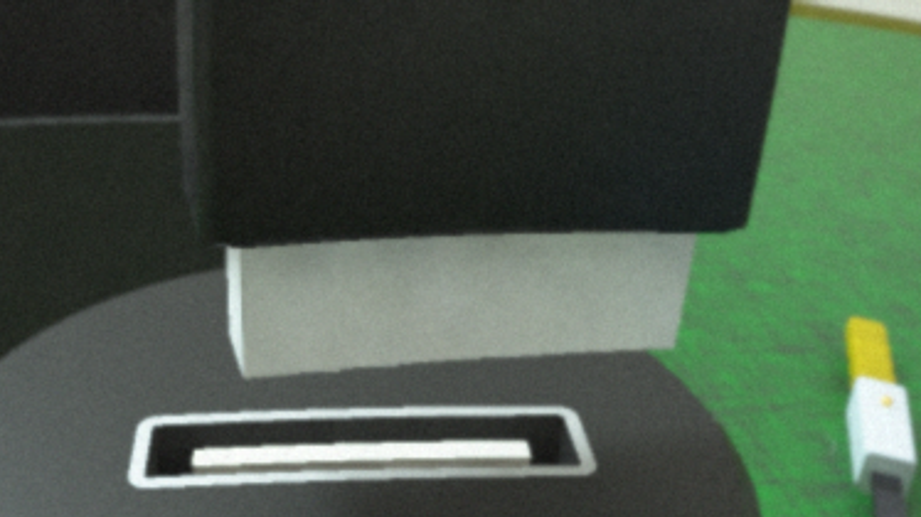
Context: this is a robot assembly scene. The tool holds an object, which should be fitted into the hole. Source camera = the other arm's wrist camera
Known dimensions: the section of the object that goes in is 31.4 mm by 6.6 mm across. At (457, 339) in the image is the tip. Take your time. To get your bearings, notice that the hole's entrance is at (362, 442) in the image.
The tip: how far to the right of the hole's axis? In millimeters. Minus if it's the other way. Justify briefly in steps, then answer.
Tip at (457, 339), hole at (362, 442)
Gap along the axis ≈ 8.2 mm
Pushed straight in, it lands at (451, 434)
Its miss has a component of 88.6 px to the right
Scale that way ≈ 13.42 px/mm
Offset = 88.6 / 13.42 = 6.6 mm
Final answer: +6.6
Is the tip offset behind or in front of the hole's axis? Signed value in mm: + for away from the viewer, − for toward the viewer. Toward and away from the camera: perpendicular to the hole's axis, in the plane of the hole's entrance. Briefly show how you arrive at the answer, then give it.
Tip at (457, 339), hole at (362, 442)
Gap along the axis ≈ 8.2 mm
Pushed straight in, it lands at (451, 434)
Its miss has a component of 11.8 px away from the viewer
Scale that way ≈ 7.44 px/mm
Offset = 11.8 / 7.44 = 1.6 mm
Final answer: +1.6
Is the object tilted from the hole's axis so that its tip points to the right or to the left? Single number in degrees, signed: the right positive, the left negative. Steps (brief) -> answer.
Tip at (457, 339)
20 mm back along its center line: (481, 65)
If it were straight, that would be at (474, 67)
The difference has a component of 7.5 px to the right
At about 16.08 px/mm, that's 7.5 / 16.08 = 0.5 mm
Its back end leans asin(0.5 / 20) = 1° that way, so its tip points to the left
Final answer: -1
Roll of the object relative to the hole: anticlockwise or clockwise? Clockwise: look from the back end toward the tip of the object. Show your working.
Across its tip, its midline runs from (236, 358) to (654, 330)
Matched to the hole, that would run from (234, 339) to (667, 347)
So it's rolled about 10° anticlockwise
Final answer: anticlockwise
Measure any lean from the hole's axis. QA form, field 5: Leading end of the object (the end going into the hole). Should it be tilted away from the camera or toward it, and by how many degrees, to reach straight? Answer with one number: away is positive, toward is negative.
2°
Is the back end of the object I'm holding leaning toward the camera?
No.
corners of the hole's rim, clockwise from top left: (152, 425), (563, 414), (582, 467), (142, 479)
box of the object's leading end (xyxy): [230, 310, 674, 381]
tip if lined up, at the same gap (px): (363, 346)
